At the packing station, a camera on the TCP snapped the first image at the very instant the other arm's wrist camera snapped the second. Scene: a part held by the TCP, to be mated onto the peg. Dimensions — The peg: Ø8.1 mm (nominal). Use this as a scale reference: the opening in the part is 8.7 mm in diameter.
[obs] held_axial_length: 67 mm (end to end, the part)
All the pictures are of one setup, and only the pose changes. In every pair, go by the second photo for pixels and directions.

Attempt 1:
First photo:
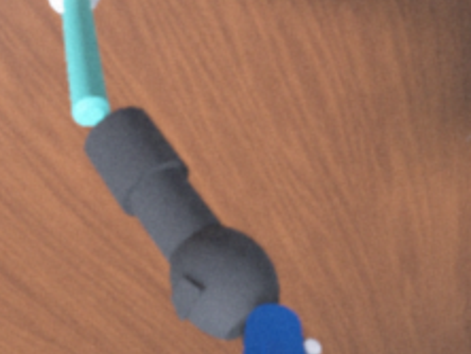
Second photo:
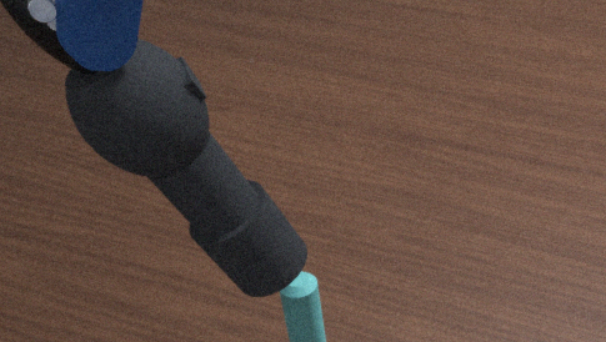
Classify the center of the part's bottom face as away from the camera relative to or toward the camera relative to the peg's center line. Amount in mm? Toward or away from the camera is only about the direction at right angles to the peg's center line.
Toward, 1.7 mm
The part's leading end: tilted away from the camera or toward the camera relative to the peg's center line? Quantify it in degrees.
Away, 3°

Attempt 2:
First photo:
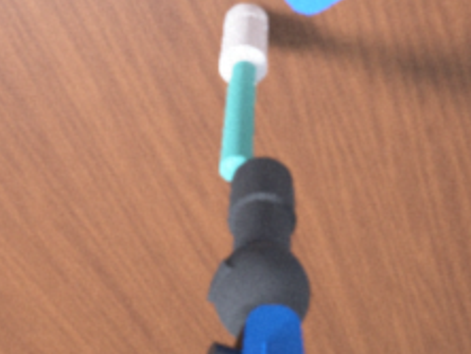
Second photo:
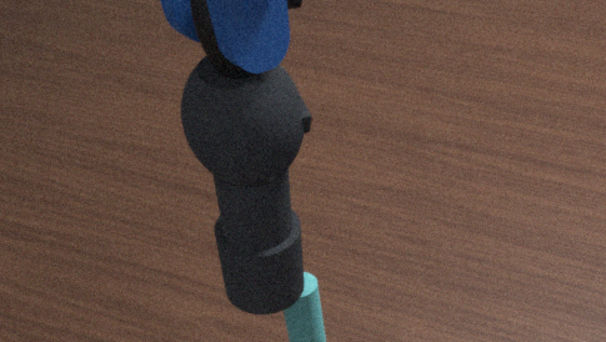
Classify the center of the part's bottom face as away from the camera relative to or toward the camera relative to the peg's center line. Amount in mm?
Toward, 1.7 mm
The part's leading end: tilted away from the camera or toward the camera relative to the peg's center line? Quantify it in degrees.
Away, 7°

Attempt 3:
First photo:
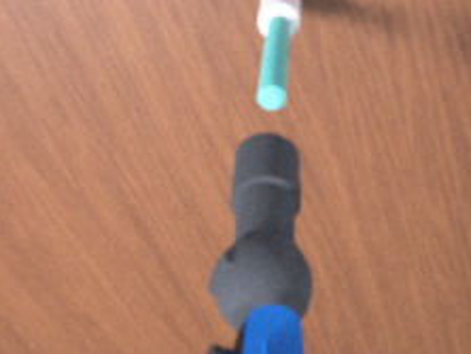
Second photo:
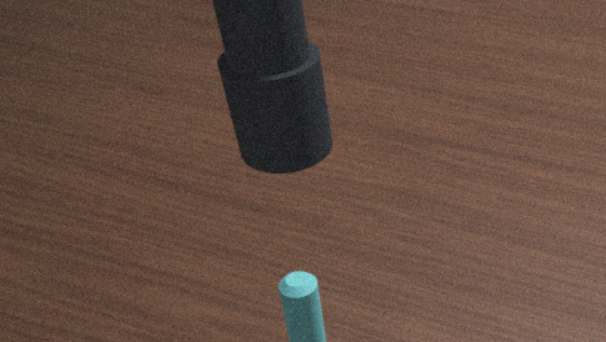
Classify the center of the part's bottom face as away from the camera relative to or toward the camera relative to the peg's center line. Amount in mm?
Toward, 4.2 mm
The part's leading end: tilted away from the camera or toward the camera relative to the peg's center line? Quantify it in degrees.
Away, 1°

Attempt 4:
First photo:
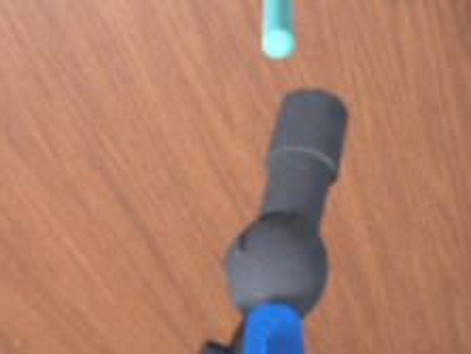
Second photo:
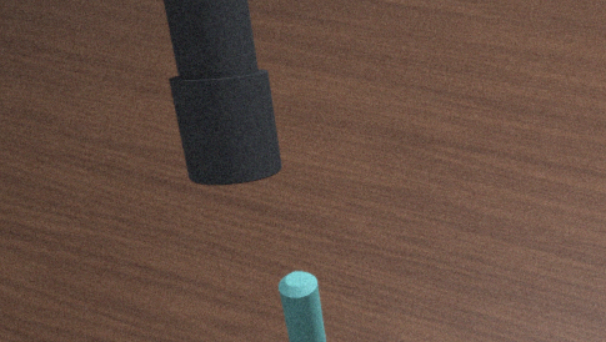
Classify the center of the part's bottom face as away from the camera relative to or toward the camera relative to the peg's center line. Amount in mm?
Toward, 3.6 mm
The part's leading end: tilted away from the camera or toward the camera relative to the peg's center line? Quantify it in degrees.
Toward, 19°

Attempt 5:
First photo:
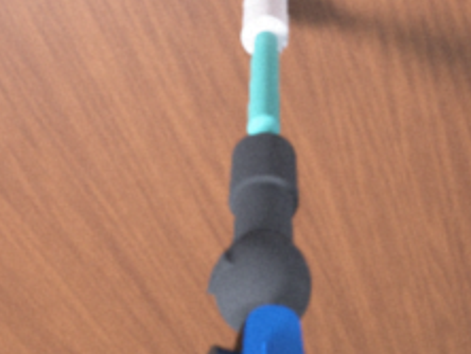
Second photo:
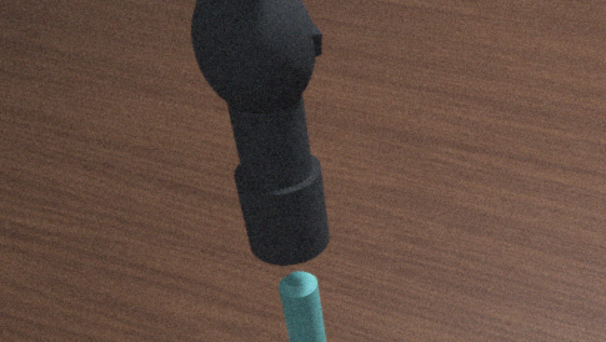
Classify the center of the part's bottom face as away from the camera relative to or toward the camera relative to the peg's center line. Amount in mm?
0.0 mm
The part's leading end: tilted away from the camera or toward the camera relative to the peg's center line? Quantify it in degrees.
0°

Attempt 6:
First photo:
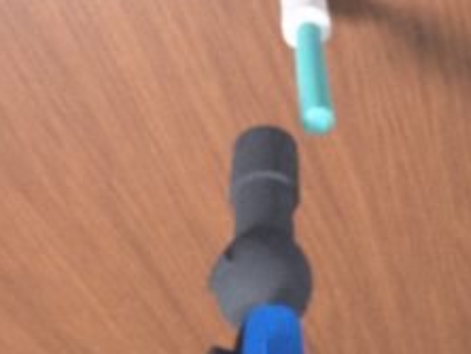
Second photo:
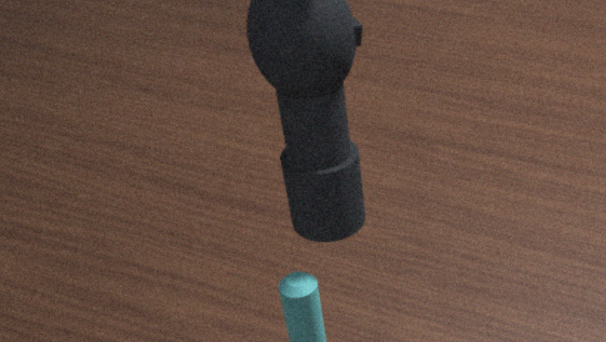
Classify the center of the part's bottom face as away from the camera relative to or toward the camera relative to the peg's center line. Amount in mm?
Away, 10.0 mm
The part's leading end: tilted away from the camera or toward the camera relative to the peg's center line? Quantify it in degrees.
Toward, 2°
